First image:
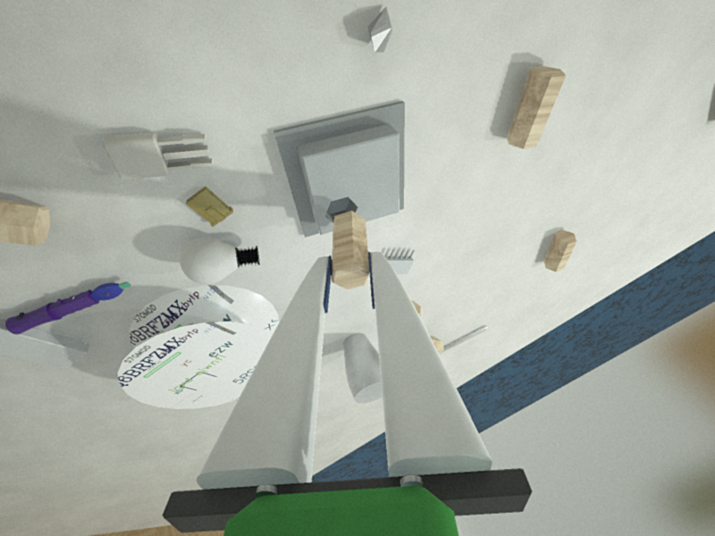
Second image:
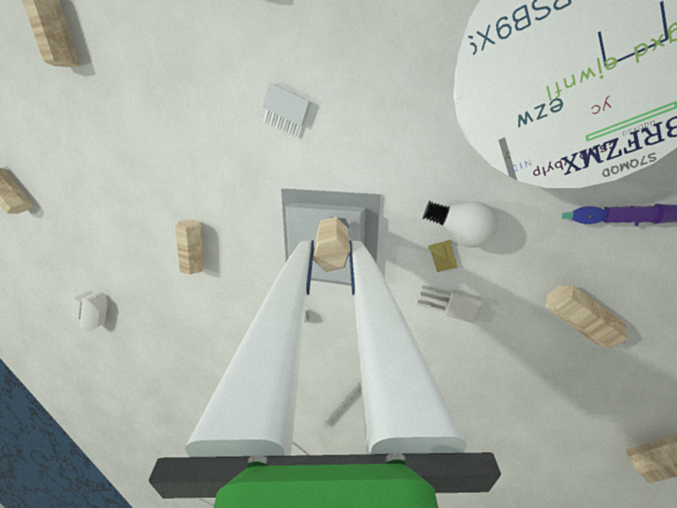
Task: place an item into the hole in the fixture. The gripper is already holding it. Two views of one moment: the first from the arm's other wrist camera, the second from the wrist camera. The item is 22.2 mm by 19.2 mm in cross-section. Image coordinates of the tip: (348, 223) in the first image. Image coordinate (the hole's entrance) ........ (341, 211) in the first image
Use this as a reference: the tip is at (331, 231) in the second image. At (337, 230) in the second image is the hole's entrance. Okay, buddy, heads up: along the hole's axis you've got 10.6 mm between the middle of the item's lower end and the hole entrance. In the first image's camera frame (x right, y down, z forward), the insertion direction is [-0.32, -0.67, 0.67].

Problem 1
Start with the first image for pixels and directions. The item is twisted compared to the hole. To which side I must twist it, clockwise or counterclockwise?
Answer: Clockwise

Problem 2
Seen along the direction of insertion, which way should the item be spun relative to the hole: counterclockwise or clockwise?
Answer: It should be spun clockwise.

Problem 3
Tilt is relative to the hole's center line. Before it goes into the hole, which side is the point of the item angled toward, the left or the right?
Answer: It's angled toward the right.

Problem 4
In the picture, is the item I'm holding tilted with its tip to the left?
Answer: No

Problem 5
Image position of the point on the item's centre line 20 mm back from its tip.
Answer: (349, 245)

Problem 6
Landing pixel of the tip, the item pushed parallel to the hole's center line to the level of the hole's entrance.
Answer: (344, 214)

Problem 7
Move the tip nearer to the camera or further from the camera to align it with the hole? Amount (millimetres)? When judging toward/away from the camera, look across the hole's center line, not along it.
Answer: 2.9 mm nearer

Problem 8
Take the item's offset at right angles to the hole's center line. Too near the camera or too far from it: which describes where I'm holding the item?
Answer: Too far from it.

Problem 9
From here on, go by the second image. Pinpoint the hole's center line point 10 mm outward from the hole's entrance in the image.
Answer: (333, 234)

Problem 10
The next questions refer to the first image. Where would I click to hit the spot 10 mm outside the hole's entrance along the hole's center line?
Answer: (346, 220)

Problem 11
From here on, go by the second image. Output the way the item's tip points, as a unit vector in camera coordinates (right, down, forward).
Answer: [-0.02, -0.36, 0.93]

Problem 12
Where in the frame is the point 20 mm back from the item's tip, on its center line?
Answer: (331, 240)

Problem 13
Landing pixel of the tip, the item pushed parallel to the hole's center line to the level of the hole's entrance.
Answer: (336, 227)

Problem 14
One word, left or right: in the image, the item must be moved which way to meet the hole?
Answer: right
